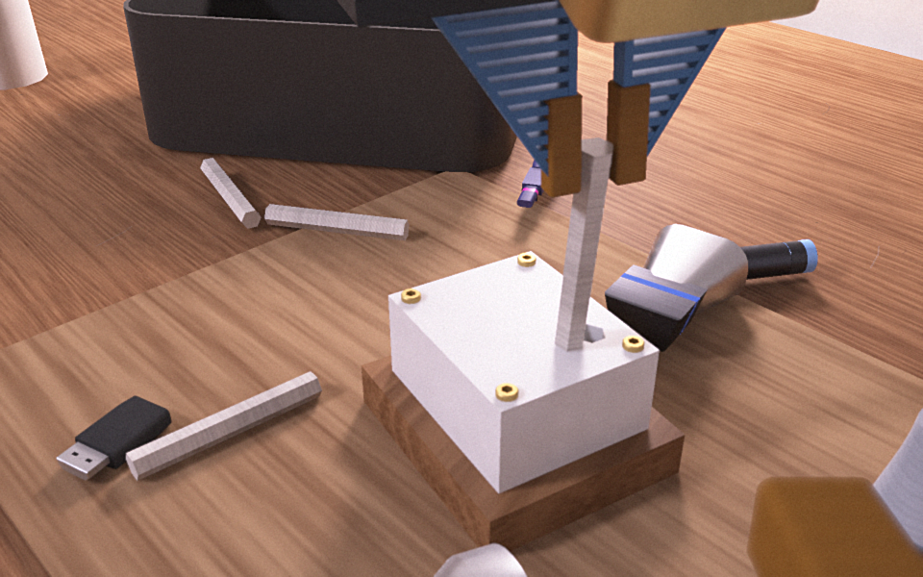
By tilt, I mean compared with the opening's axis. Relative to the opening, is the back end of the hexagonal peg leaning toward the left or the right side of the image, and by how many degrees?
Toward the right side, 3 degrees
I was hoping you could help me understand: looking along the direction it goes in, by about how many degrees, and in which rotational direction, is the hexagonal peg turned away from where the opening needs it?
13° clockwise
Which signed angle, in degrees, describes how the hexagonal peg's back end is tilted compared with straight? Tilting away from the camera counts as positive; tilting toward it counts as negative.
-7°
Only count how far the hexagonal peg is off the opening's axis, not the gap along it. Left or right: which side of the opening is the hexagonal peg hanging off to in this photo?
left
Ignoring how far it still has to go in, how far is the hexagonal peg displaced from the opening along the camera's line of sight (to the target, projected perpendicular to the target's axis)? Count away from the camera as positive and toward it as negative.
-6 mm
